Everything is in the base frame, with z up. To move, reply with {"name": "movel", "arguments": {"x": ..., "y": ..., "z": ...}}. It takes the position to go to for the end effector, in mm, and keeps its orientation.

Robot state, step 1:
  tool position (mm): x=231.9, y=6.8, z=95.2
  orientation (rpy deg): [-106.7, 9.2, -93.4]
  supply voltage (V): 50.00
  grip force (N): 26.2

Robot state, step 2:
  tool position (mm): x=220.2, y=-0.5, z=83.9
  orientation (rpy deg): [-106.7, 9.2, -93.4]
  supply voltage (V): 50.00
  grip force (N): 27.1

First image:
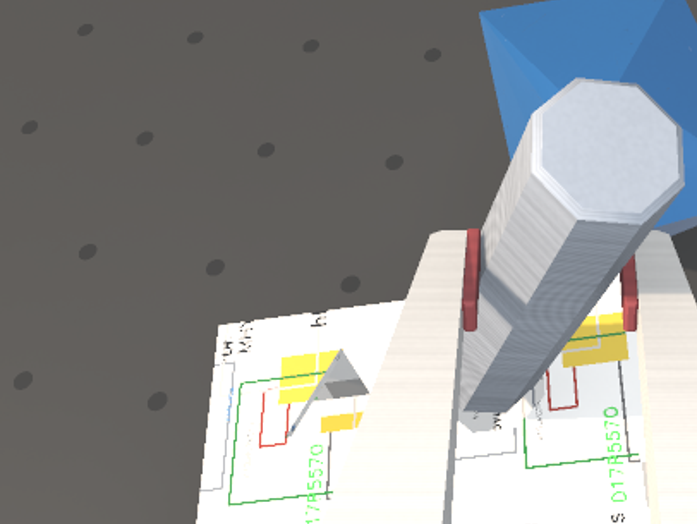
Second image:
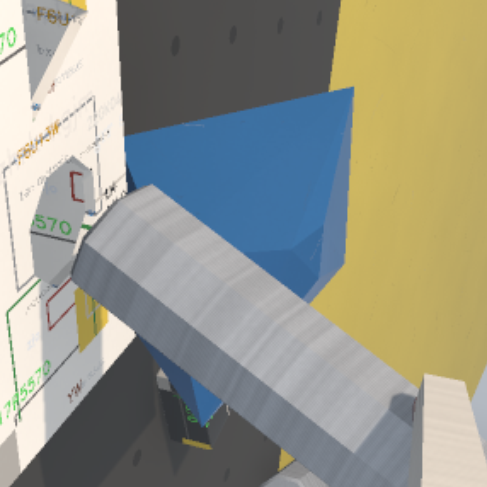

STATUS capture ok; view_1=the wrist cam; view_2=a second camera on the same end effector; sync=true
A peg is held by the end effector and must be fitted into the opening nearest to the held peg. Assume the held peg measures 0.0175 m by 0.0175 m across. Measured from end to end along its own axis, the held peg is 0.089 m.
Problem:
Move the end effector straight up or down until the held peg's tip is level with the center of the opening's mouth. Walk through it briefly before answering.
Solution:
Now at x=220.2, y=-0.5, z=83.9
Move by x=0.0, y=0.0, z=-7.8
x: 220.2 + 0.0 = 220.2
y: -0.5 + 0.0 = -0.5
z: 83.9 - 7.8 = 76.1
Answer: {"name": "movel", "arguments": {"x": 220.2, "y": -0.5, "z": 76.1}}
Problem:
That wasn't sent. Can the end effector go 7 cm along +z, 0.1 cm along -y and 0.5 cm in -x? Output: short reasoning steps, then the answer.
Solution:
Now at x=220.2, y=-0.5, z=83.9
Move by x=-5.0, y=-1.0, z=70.0
x: 220.2 - 5.0 = 215.2
y: -0.5 - 1.0 = -1.5
z: 83.9 + 70.0 = 153.9
Answer: {"name": "movel", "arguments": {"x": 215.2, "y": -1.5, "z": 153.9}}
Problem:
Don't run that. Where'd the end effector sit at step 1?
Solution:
x=231.9, y=6.8, z=95.2
